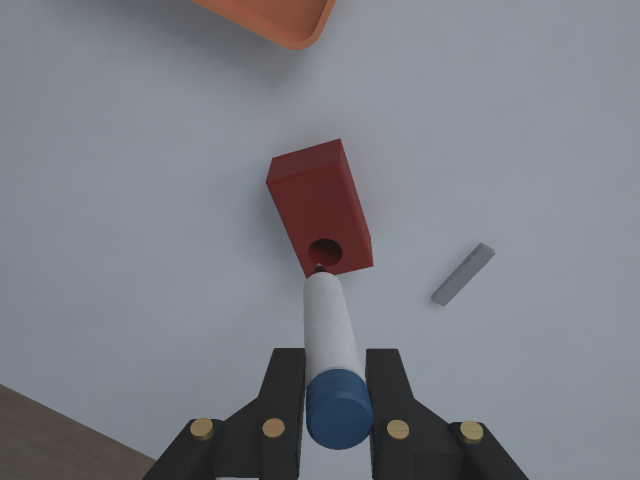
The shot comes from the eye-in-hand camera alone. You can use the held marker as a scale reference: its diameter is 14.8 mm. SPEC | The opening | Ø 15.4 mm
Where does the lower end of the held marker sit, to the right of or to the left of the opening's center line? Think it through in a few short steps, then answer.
Leading end at (319, 264), opening at (325, 252)
Gap along the axis ≈ 4.1 mm
Pushed straight in, it lands at (319, 259)
Its miss has a component of 5.4 px left
Scale that way ≈ 2.23 px/mm
Offset = 5.4 / 2.23 = 2.4 mm
So: Left

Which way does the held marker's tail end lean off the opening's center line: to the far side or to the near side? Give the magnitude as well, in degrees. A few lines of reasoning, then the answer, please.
If it were straight, the held marker would be seen about 37° from end-on
It's seen about 18° from end-on
Its tail end leans 37 - 18 = 19° to the near side, so its leading end points to the far side
So: Near side, 19°

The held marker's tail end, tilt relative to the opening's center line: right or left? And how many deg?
Right, 4°

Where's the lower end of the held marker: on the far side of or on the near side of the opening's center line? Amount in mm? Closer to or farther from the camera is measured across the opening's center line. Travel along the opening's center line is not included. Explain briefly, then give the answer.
Leading end at (319, 264), opening at (325, 252)
Gap along the axis ≈ 4.1 mm
Pushed straight in, it lands at (319, 259)
Its miss has a component of 6.8 px to the far side
Scale that way ≈ 1.81 px/mm
Offset = 6.8 / 1.81 = 3.8 mm
So: Far side, 3.8 mm
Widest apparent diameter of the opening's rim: 34 px
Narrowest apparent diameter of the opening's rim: 28 px
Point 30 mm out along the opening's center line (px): (323, 297)
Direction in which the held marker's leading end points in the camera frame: [-0.05, -0.27, 0.96]
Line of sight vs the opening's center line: 35°
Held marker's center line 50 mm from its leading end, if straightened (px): (314, 349)
